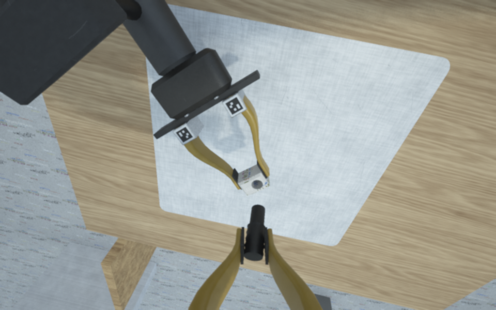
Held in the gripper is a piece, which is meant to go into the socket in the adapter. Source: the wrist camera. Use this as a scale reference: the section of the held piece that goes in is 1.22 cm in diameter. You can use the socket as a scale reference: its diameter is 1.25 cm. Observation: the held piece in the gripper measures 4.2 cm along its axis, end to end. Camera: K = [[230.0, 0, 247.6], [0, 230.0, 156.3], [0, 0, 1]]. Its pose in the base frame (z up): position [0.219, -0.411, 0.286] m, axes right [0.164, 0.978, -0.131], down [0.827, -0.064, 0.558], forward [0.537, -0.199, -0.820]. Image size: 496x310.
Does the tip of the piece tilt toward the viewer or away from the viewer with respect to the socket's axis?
toward

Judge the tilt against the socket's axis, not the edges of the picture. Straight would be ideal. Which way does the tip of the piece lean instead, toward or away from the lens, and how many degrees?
Toward the lens, 12°

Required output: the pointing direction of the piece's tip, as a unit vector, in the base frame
[-0.14, 0.02, -0.99]

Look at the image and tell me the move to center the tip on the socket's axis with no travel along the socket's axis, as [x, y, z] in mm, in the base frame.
[11.4, -2.0, 0.9]

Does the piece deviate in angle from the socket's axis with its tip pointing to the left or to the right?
right

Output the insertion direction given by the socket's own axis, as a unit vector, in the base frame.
[0.05, -0.12, -0.99]

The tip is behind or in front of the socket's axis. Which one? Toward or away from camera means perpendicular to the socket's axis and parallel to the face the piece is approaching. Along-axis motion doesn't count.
in front

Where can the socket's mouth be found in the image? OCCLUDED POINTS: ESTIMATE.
(257, 184)

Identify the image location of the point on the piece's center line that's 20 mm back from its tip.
(256, 229)

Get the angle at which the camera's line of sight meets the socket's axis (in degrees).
37

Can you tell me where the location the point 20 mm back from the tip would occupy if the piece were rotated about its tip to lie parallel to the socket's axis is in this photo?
(258, 226)

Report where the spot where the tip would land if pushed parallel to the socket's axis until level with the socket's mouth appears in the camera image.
(257, 175)
